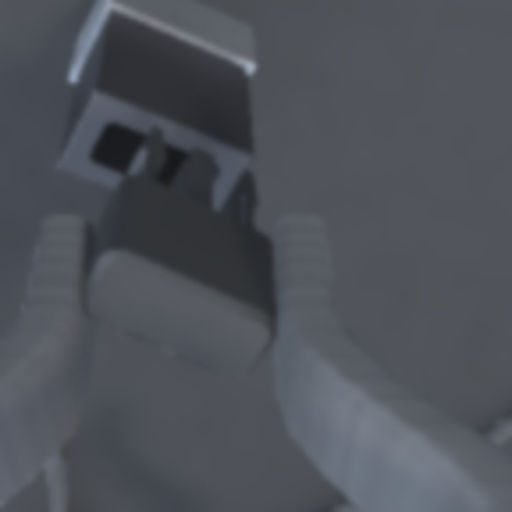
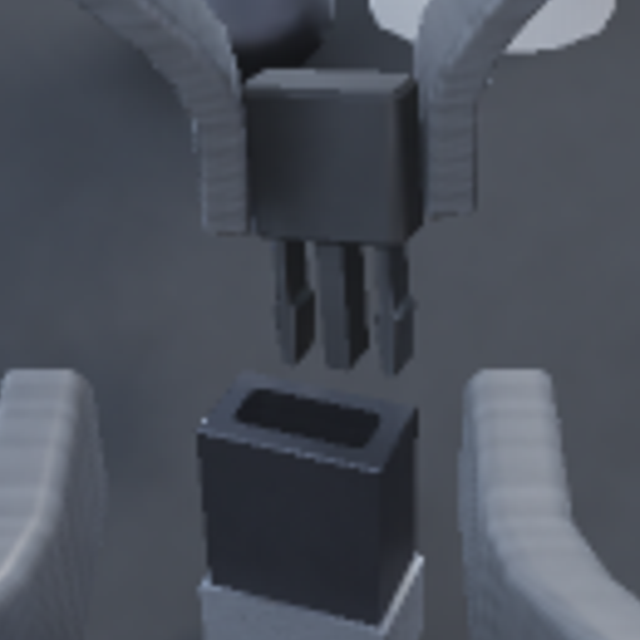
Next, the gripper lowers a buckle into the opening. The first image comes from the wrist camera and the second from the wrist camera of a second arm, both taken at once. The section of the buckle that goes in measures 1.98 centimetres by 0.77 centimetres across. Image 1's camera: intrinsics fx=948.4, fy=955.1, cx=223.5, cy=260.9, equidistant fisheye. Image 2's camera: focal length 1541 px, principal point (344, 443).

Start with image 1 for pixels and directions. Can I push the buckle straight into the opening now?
Not yet. Swing the buckle's back end 3° right and 9° to the far side, pivoting on its leading end. Move the buckle 0.63 cm left and 0.42 cm to the far side. Then push it straight in.

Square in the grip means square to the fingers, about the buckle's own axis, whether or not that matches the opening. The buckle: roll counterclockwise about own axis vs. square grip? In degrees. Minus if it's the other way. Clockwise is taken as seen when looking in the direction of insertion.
-28

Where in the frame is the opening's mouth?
(155, 163)

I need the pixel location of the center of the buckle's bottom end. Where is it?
(193, 168)

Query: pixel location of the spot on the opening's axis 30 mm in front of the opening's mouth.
(147, 284)

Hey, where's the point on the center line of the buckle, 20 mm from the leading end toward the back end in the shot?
(187, 231)

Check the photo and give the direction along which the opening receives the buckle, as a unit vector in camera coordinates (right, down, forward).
[-0.02, -0.65, 0.76]

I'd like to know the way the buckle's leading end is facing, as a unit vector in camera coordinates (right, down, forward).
[0.02, -0.52, 0.85]

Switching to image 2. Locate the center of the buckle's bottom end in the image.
(347, 359)

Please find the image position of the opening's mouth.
(307, 417)

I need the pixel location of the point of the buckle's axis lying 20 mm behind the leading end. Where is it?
(338, 232)

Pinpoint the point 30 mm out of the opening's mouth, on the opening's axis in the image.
(301, 241)

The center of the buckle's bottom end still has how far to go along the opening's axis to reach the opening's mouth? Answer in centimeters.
0.72 cm

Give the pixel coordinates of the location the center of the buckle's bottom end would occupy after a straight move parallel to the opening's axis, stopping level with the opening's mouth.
(348, 399)

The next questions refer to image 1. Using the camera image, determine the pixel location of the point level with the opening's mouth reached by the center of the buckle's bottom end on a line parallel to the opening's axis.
(193, 143)

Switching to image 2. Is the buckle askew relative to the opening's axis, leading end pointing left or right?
Right

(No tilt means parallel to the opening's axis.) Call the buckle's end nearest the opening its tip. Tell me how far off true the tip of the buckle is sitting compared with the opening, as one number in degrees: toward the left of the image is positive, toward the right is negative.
-3°
